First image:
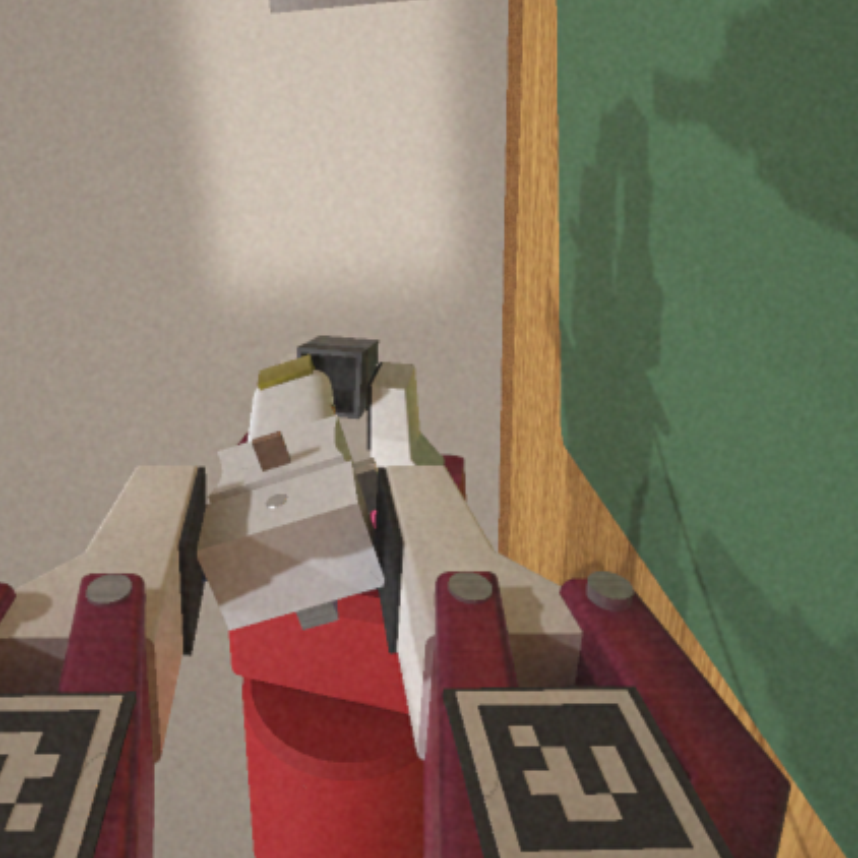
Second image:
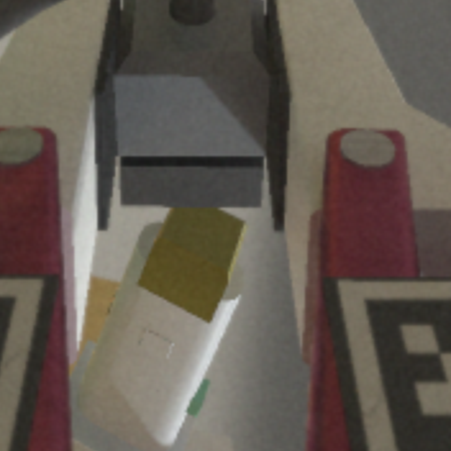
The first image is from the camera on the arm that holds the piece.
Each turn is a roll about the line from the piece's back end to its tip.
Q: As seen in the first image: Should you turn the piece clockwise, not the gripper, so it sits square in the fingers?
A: yes

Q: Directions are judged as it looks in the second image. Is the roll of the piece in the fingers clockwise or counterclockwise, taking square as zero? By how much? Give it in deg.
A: clockwise, 19 degrees

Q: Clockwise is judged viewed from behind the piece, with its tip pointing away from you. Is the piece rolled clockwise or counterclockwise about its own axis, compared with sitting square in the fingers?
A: counterclockwise

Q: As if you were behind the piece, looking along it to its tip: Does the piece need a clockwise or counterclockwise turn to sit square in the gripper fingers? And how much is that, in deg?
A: clockwise, 19 degrees
